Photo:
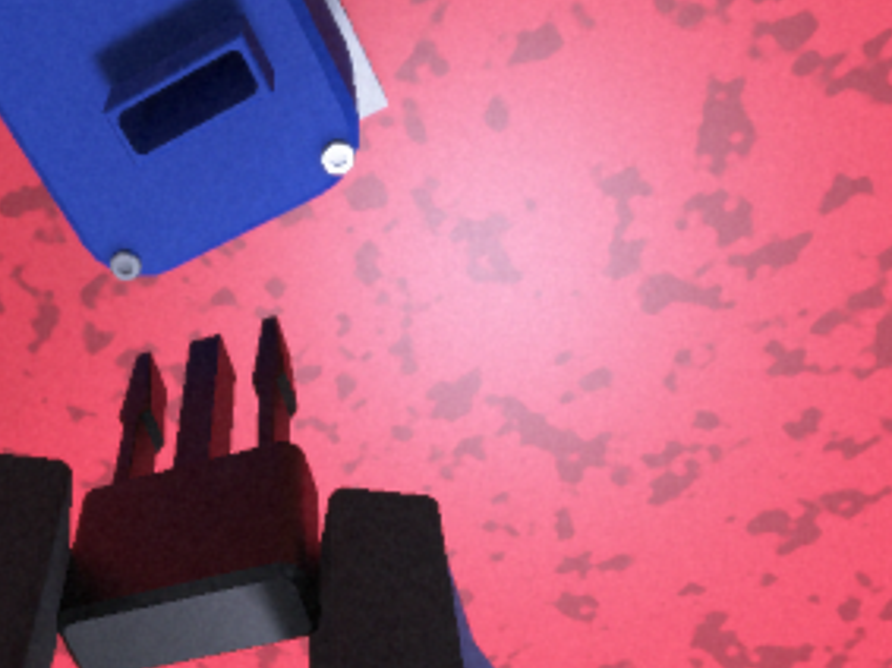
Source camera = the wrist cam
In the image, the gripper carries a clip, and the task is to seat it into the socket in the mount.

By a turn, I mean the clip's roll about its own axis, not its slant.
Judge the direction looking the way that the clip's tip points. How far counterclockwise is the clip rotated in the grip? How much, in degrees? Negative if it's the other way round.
23.6
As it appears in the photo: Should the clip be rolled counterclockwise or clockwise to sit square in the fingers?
clockwise
